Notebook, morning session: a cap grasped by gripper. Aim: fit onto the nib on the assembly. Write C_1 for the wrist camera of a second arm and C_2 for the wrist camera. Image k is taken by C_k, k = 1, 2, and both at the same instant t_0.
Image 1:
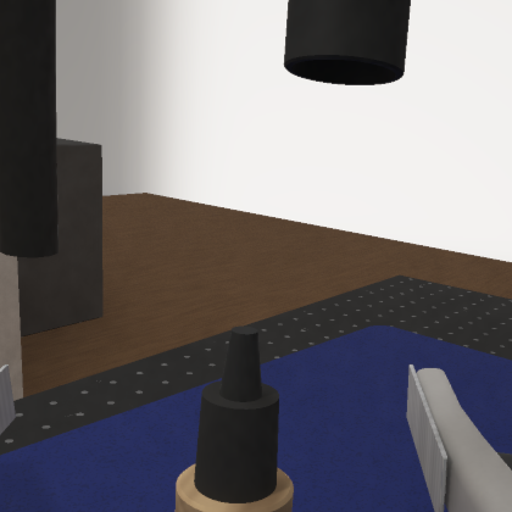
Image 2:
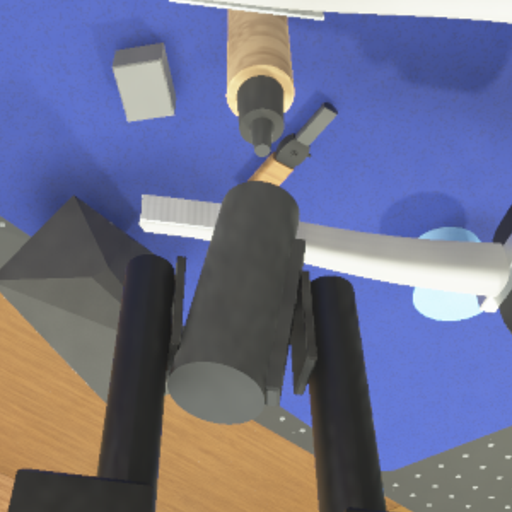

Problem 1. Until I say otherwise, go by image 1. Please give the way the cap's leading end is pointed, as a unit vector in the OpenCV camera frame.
[-0.08, 0.99, 0.15]
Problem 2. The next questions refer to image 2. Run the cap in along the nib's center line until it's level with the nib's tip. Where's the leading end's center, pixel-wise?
(257, 112)
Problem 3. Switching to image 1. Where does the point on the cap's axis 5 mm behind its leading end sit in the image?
(346, 34)
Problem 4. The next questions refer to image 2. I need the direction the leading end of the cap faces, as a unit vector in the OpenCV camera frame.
[0.27, -0.67, 0.69]
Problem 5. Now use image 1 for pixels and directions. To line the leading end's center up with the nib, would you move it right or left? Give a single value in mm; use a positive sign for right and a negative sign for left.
-11.4
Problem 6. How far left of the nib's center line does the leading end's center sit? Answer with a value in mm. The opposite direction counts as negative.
-11.4
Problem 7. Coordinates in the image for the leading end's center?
(343, 72)
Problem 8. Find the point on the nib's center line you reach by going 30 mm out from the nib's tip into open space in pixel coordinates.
(257, 121)
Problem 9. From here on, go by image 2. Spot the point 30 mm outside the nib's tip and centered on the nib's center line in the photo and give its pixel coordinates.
(265, 228)
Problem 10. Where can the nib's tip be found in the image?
(262, 150)
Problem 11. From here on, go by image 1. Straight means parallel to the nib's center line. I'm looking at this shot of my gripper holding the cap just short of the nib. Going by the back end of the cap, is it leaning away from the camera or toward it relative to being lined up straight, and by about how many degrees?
Away from the camera, 10°
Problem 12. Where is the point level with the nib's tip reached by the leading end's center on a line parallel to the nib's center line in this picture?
(319, 328)
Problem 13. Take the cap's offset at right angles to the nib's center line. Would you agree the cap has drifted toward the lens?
No
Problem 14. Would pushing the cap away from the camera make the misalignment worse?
Yes
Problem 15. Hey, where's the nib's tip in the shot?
(244, 330)
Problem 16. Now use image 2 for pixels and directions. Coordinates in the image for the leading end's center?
(260, 211)
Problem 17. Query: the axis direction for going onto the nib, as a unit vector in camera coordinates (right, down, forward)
[0.09, -0.70, 0.71]
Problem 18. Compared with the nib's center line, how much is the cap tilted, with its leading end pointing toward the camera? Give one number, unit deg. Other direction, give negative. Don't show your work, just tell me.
-2
